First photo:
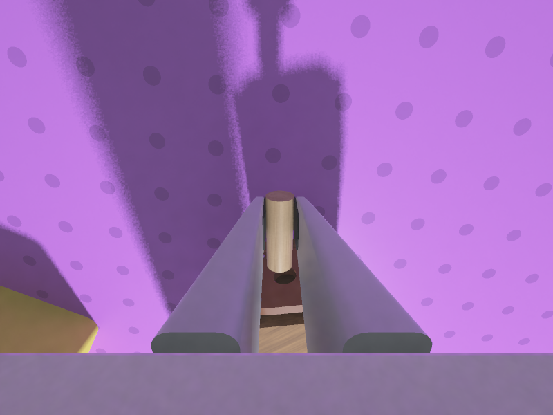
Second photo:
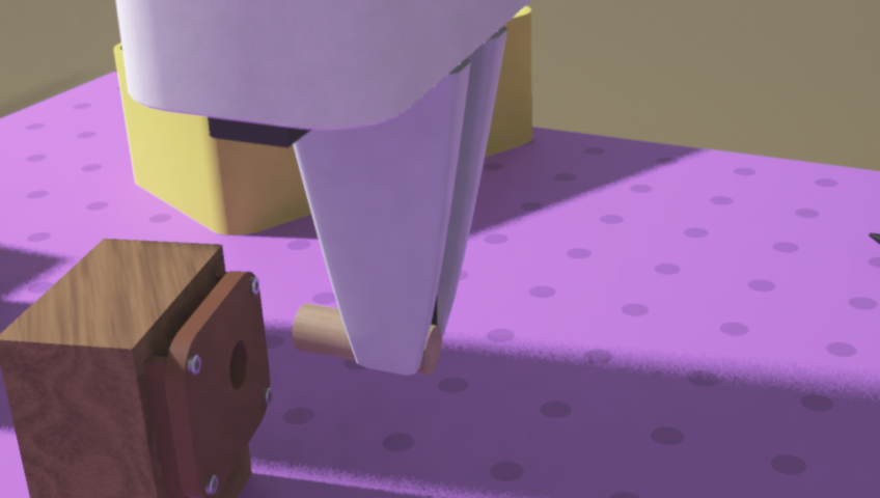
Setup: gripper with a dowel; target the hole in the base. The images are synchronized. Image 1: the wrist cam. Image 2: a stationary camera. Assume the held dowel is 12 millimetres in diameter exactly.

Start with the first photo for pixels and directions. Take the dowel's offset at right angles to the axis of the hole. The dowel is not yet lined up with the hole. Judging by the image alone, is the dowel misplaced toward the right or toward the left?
Toward the left
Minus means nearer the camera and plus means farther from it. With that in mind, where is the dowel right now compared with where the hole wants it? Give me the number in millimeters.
-13 mm
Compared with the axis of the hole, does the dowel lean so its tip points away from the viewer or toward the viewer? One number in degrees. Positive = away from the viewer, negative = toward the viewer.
-1
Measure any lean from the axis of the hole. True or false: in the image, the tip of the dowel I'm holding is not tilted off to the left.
False
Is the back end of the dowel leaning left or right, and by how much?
Right, 9°
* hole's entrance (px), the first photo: (284, 275)
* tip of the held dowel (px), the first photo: (279, 264)
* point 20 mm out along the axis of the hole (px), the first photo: (279, 245)
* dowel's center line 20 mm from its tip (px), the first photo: (279, 227)
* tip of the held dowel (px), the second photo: (302, 326)
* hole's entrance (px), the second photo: (239, 365)
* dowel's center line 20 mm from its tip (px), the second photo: (376, 339)
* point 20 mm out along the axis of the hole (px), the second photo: (313, 371)
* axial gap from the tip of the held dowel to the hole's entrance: 18 mm
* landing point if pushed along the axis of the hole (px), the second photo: (234, 322)
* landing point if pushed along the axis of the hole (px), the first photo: (284, 292)
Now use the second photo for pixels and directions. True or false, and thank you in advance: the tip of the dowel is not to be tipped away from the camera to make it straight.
True
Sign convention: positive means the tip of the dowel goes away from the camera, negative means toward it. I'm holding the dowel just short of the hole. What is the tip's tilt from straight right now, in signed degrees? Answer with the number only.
6
